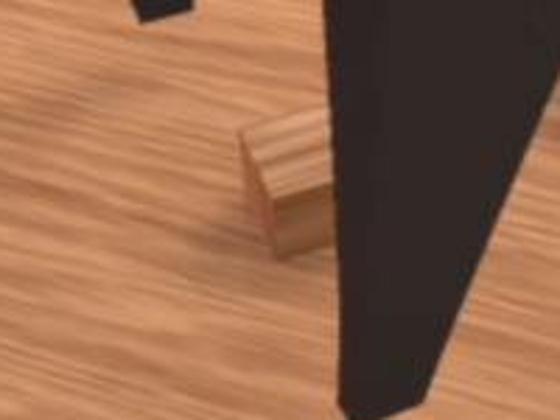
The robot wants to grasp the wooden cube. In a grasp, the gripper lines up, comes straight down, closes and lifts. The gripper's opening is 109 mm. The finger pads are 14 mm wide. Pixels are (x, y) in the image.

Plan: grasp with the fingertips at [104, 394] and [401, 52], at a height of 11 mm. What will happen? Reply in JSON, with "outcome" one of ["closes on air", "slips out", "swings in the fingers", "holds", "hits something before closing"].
{"outcome": "holds"}
